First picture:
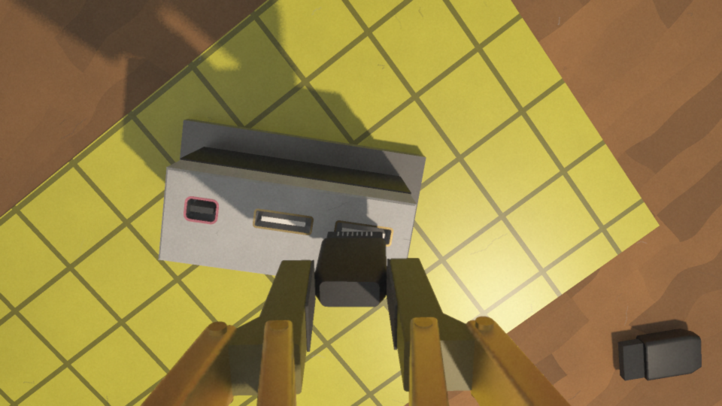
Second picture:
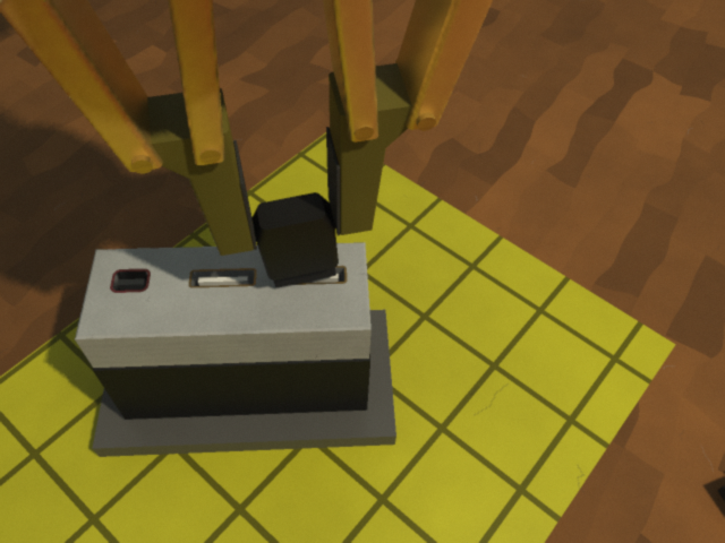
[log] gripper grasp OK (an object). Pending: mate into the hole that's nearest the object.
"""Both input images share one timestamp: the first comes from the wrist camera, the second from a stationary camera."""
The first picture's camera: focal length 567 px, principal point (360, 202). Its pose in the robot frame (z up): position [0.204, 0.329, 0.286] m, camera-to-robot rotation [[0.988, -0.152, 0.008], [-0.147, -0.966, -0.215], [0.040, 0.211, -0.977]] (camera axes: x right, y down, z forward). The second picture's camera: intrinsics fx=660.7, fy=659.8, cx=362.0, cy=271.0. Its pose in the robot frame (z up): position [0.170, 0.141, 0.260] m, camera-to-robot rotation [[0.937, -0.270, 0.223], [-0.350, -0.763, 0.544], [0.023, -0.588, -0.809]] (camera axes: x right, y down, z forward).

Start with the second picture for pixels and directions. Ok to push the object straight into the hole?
Not yet. Tilt the object's back end 3.2° right and 9.6° away from the camera, pivoting on its tip. Twist it 9.7° clockwise, as seen from its back end. Move the object 3.1 mm right and 1.5 mm away from the camera. Then slide it straight in.
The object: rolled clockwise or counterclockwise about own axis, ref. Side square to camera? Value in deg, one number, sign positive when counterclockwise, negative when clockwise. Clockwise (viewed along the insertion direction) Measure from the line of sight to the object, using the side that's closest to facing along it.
-0.4
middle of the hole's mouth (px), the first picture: (363, 233)
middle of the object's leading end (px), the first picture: (355, 238)
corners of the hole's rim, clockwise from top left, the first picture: (337, 221), (391, 229), (389, 244), (335, 237)
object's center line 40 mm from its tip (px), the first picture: (349, 291)
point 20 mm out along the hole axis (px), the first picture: (365, 248)
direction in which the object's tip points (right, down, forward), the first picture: [0.03, -0.36, 0.93]
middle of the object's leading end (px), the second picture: (304, 274)
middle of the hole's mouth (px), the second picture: (313, 275)
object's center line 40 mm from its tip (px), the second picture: (291, 214)
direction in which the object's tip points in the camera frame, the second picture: [0.02, 0.44, 0.90]
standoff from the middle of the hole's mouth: 2.7 mm
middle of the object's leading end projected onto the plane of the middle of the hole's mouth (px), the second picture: (305, 279)
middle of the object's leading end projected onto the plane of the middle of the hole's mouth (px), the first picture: (355, 236)
